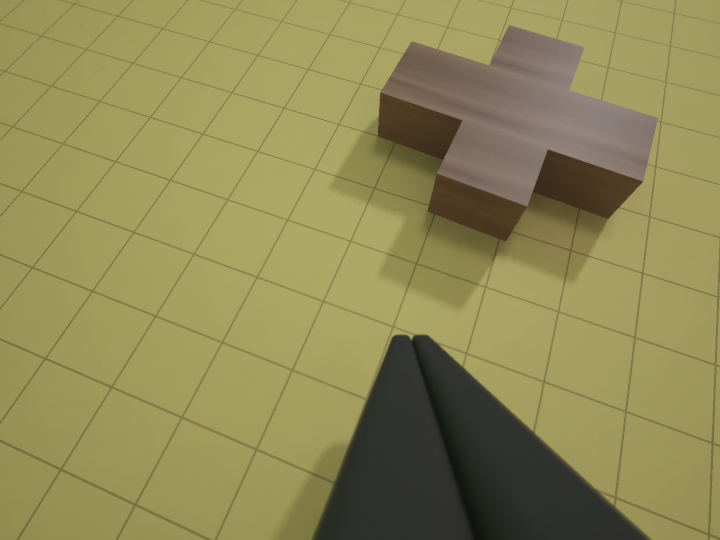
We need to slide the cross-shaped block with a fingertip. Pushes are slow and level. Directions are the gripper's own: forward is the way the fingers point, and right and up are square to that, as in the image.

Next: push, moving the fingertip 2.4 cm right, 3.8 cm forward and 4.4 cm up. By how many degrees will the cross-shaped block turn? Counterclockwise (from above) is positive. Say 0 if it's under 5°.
0

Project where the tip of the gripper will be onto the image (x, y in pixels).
(481, 168)
